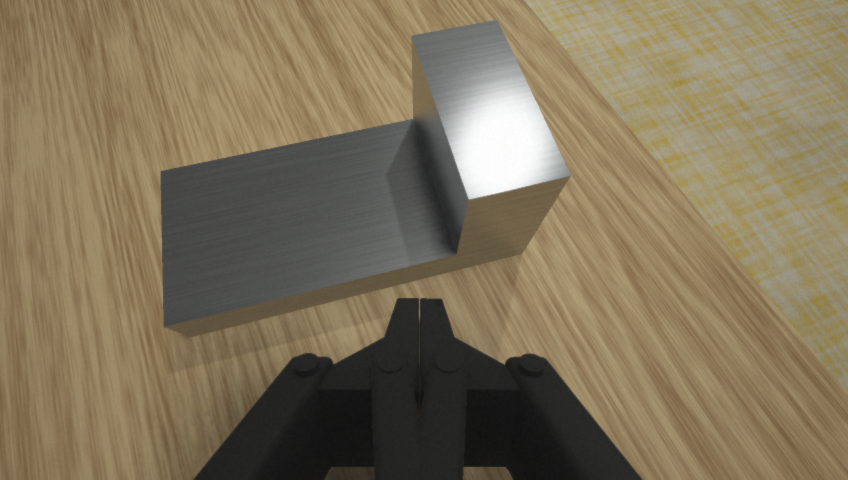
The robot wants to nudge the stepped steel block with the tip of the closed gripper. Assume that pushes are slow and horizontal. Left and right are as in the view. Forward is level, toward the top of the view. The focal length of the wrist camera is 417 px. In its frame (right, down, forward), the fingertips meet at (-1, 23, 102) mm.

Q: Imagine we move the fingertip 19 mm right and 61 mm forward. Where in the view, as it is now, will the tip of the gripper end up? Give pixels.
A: (484, 132)

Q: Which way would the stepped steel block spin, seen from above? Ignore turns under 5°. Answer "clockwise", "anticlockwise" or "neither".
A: anticlockwise
